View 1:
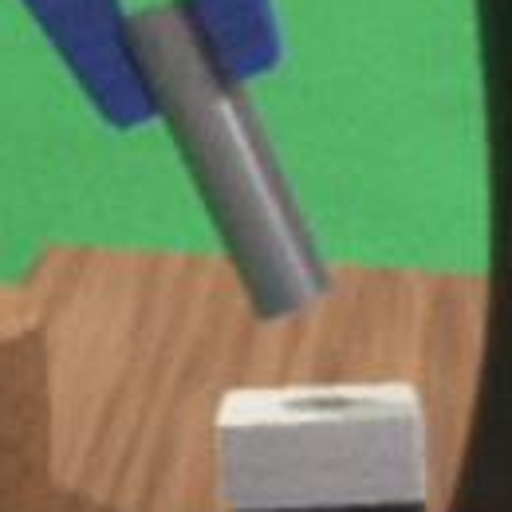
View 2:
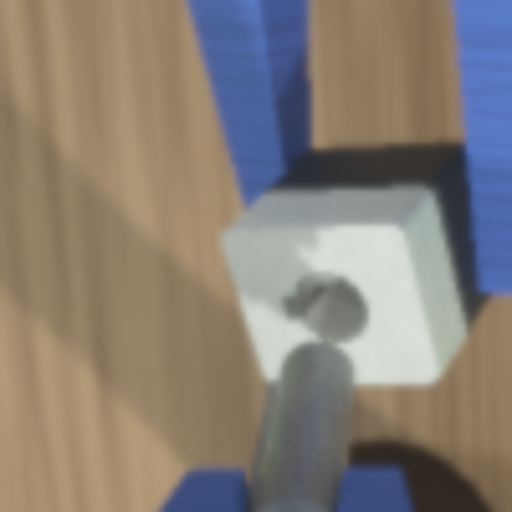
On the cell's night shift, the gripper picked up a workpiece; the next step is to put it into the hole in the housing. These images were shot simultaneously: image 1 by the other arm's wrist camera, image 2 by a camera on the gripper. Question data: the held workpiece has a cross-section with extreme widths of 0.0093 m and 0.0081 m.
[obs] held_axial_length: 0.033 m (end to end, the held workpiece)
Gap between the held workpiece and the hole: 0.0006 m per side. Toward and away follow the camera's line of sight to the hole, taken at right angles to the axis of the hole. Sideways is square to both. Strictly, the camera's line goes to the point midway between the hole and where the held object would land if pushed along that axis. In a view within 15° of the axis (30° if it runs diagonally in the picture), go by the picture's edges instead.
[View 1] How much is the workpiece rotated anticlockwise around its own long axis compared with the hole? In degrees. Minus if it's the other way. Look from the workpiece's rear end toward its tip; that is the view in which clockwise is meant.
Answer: 9
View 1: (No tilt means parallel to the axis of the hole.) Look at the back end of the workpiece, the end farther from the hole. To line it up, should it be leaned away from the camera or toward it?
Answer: Away
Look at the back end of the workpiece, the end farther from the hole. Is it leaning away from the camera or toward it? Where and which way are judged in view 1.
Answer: Toward it
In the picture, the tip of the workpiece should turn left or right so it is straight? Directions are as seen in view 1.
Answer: left
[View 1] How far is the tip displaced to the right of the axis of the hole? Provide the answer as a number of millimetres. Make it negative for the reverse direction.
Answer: -3
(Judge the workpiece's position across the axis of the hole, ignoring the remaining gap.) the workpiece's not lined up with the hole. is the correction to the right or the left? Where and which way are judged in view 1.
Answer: to the right
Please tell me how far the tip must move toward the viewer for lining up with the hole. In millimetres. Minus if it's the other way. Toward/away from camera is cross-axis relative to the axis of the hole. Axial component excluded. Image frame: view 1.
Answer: 2
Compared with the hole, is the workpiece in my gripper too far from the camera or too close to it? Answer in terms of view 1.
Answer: It's too far from the camera.
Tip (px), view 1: (290, 306)
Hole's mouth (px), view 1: (320, 403)
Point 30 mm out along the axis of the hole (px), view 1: (302, 130)
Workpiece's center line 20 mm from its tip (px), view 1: (211, 135)
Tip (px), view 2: (317, 374)
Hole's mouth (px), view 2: (330, 307)
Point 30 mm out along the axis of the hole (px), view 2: (211, 453)
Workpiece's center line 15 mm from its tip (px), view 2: (308, 440)
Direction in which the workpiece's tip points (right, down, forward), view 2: [-0.09, -0.51, 0.85]
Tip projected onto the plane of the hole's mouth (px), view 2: (356, 324)
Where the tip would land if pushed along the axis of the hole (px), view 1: (297, 400)
